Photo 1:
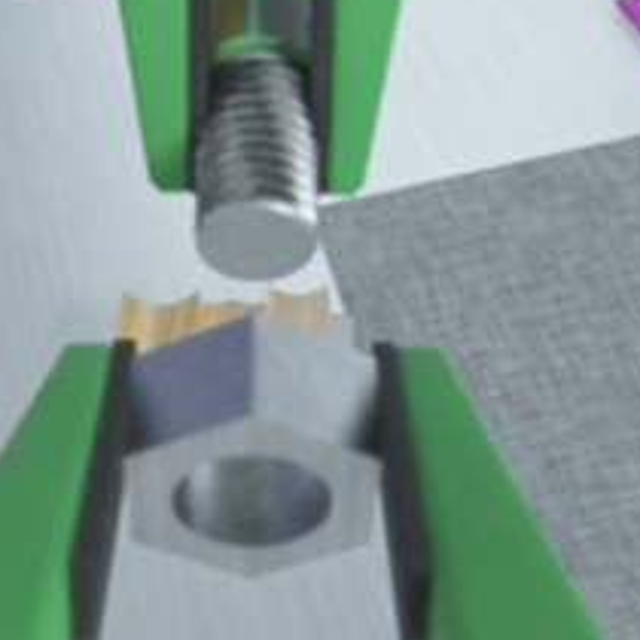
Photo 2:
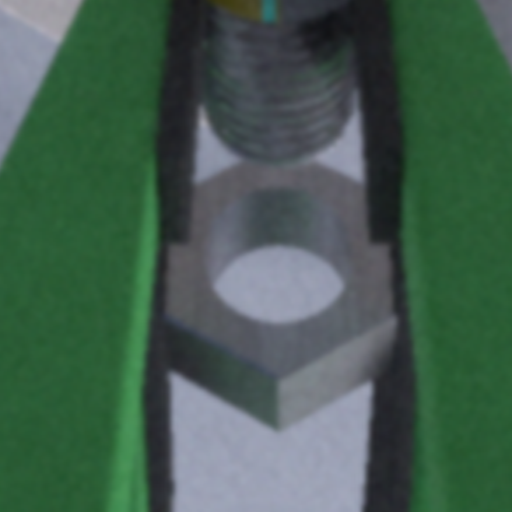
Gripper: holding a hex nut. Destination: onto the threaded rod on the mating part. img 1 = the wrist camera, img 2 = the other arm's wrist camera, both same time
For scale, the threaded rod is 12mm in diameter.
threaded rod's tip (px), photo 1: (255, 245)
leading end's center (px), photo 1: (253, 397)
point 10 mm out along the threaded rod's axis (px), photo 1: (254, 331)
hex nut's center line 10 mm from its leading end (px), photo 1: (252, 500)
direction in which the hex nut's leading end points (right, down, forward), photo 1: [-0.01, -0.69, 0.72]
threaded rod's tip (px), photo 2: (278, 102)
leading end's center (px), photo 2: (279, 252)
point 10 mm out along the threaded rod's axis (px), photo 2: (278, 166)
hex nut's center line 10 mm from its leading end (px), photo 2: (279, 308)
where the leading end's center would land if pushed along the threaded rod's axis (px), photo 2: (279, 138)
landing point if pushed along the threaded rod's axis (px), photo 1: (256, 223)
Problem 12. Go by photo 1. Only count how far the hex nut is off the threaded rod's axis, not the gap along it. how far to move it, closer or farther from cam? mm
farther, 3.1 mm
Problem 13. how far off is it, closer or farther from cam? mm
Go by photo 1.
closer, 3.1 mm
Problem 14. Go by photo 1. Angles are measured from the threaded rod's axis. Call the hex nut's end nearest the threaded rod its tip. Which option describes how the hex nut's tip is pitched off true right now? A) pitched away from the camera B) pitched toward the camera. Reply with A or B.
A
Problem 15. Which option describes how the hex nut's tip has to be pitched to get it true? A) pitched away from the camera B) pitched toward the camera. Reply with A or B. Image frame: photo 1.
B
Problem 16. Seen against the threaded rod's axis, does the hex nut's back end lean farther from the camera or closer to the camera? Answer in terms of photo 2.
closer
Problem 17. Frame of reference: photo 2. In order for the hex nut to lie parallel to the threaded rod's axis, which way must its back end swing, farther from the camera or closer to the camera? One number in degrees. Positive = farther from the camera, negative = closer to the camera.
3
